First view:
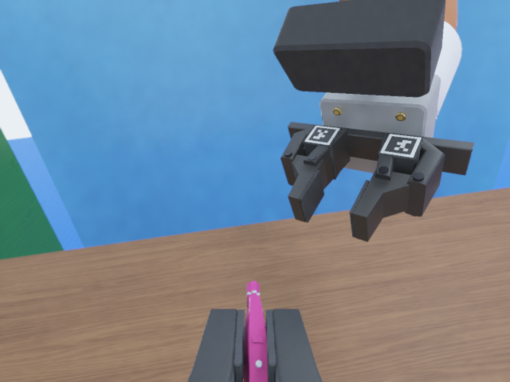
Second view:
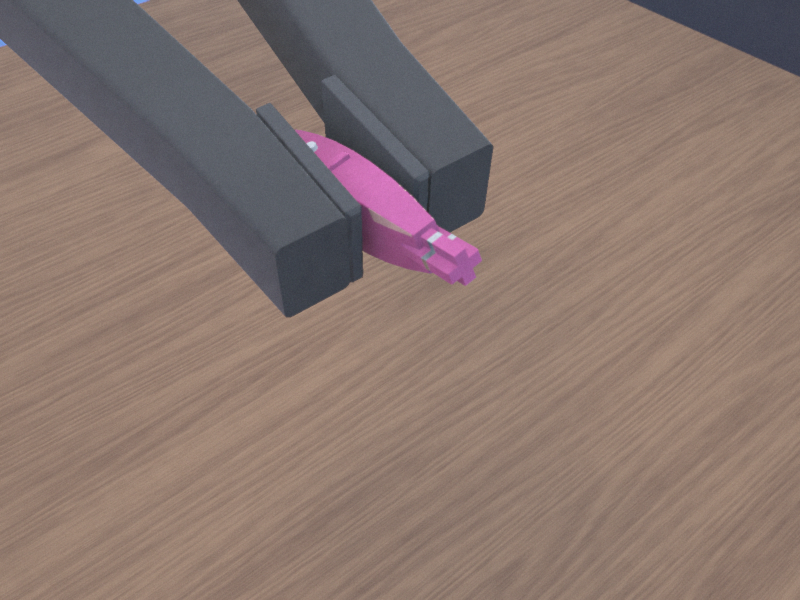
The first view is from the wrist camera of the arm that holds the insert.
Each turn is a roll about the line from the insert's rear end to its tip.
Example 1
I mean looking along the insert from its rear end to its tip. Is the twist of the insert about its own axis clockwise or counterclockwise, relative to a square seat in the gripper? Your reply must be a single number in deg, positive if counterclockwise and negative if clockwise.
-10
